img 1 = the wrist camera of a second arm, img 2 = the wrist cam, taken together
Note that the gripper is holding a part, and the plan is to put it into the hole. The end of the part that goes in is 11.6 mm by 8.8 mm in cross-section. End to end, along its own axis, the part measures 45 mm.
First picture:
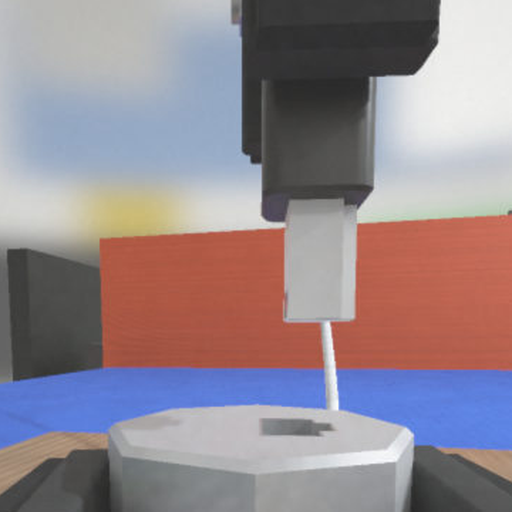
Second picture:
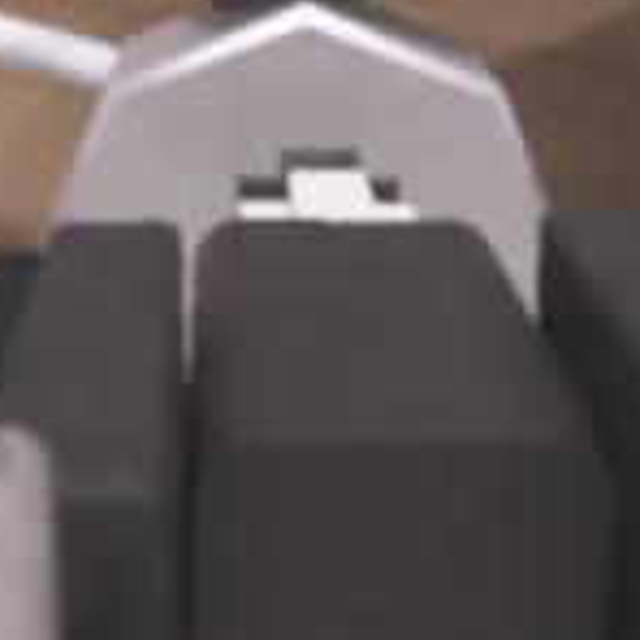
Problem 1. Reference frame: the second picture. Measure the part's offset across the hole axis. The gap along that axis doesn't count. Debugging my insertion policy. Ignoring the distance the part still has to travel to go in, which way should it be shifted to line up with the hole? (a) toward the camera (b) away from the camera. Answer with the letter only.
b
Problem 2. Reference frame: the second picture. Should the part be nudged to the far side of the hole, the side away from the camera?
Yes
